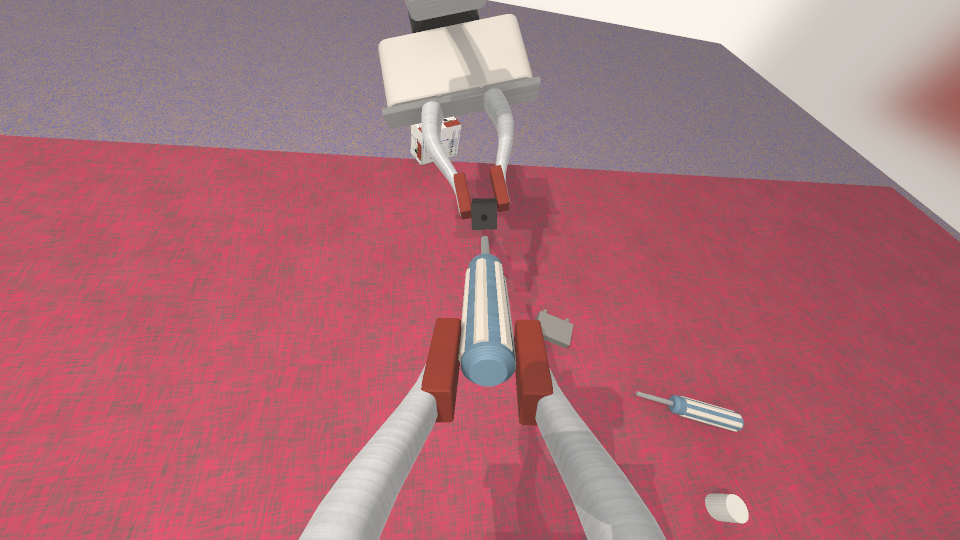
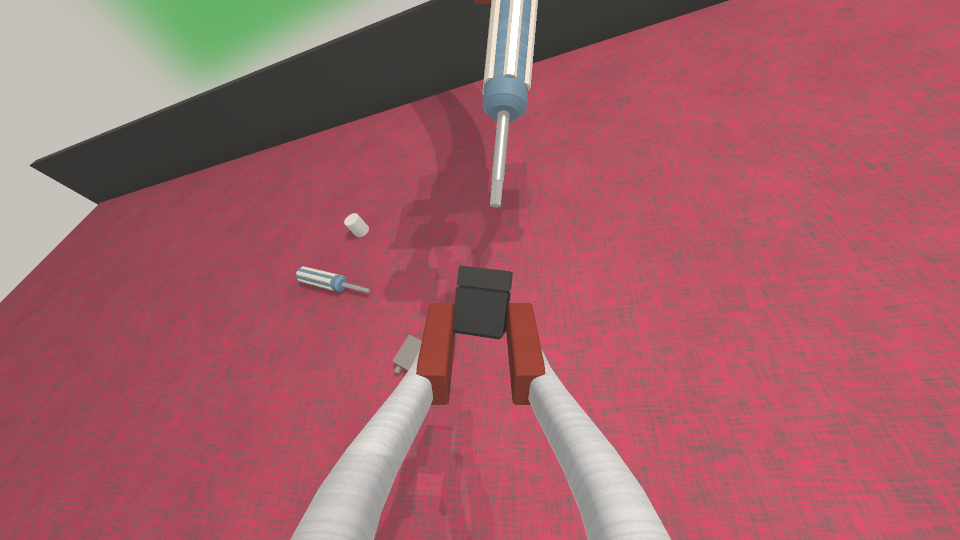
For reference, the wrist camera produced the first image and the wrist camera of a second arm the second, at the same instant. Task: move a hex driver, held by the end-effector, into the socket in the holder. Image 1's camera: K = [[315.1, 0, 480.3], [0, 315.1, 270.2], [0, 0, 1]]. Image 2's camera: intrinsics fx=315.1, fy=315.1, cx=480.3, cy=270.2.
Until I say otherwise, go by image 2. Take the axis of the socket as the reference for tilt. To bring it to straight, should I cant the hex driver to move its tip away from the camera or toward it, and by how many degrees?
Tip away from the camera, 3.5°
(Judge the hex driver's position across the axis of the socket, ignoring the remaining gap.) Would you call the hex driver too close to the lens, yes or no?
No
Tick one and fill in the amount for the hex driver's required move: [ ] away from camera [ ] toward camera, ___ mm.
Toward camera, 6.6 mm
